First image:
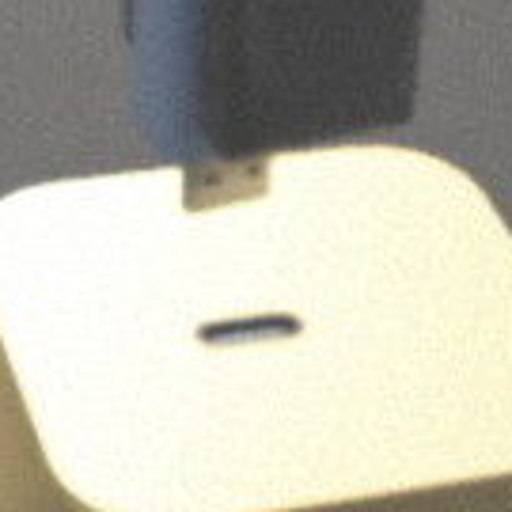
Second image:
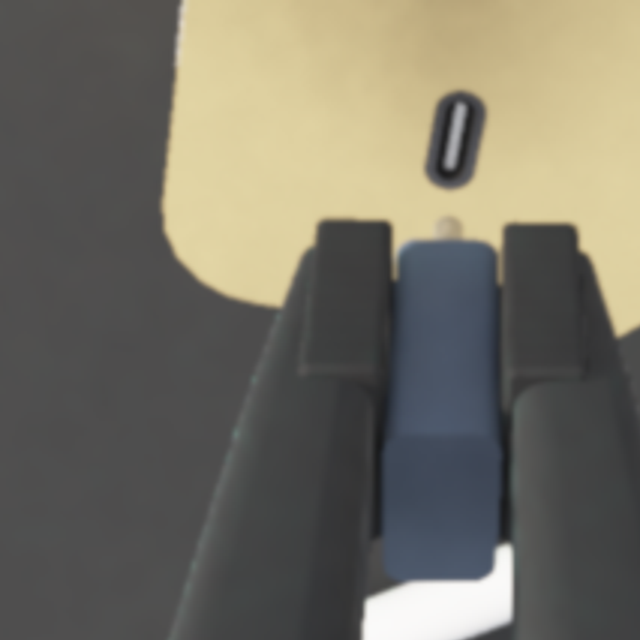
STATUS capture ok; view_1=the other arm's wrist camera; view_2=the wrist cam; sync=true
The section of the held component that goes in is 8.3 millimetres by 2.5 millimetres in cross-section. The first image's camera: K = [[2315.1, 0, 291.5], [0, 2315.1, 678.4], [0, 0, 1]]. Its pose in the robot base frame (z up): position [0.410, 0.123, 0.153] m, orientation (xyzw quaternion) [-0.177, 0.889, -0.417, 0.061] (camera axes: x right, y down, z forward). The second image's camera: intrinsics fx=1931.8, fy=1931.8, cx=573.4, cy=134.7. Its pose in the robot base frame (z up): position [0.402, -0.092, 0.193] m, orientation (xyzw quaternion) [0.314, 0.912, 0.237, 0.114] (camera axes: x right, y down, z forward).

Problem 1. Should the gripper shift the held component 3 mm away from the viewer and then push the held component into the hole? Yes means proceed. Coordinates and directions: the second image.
No. That move goes the wrong way. Turn the held component 8.4° clockwise, as seen from its back end. Move the held component 3 mm toward the viewer. Then guide it straight in.
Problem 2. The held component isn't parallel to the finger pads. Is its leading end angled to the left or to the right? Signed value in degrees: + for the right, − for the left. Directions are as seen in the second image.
0.0
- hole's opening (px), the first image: (249, 329)
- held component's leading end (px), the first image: (225, 202)
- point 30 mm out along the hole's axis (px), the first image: (271, 14)
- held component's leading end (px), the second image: (448, 254)
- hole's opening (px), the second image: (455, 141)
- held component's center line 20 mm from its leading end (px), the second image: (443, 413)
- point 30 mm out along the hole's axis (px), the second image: (449, 350)
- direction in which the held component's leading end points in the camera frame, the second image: [-0.04, -0.54, 0.84]
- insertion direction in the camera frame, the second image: [-0.04, -0.52, 0.85]
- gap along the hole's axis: 13 mm
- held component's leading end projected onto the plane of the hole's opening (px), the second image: (450, 168)
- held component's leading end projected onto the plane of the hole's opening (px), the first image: (217, 334)
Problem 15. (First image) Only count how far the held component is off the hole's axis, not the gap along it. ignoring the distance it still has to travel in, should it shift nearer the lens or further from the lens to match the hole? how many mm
further from the lens, 1 mm
